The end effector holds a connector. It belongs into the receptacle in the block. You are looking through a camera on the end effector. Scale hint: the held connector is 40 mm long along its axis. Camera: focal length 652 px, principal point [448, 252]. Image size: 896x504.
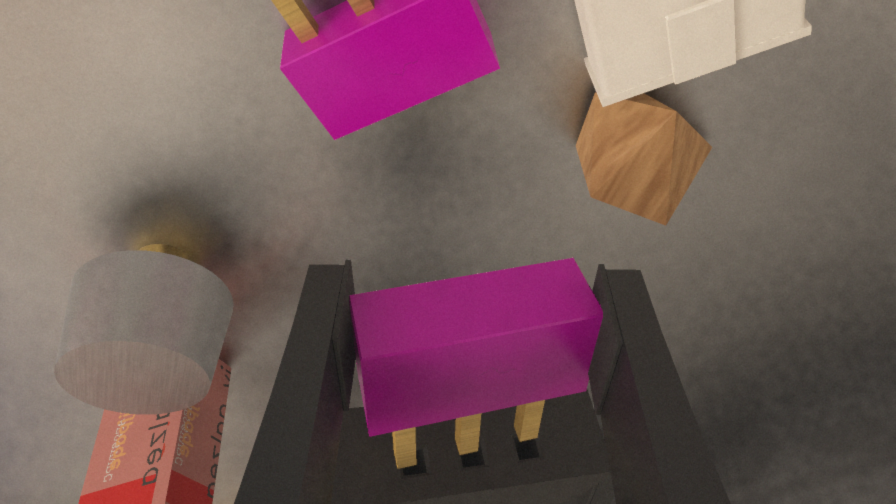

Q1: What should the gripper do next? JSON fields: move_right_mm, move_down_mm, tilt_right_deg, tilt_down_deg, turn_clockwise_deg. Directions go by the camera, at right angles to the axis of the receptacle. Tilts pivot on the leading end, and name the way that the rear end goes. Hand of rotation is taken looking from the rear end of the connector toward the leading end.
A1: {"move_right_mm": 2.6, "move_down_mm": -0.2, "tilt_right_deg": 12, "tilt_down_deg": 11, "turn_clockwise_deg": 1}
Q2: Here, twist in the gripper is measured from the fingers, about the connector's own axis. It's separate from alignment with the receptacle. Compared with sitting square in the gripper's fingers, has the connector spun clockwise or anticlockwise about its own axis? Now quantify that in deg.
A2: 15° anticlockwise
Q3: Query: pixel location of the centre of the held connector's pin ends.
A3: [466, 444]
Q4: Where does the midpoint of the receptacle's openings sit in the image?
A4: [472, 453]
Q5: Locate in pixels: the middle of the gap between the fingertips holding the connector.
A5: [472, 299]
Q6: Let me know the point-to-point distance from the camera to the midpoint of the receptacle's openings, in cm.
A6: 13.6 cm
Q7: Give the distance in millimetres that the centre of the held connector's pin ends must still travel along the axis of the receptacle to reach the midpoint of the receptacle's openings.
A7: 5.1 mm
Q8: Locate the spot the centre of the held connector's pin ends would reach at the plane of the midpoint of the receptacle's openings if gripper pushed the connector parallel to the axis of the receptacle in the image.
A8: [459, 453]
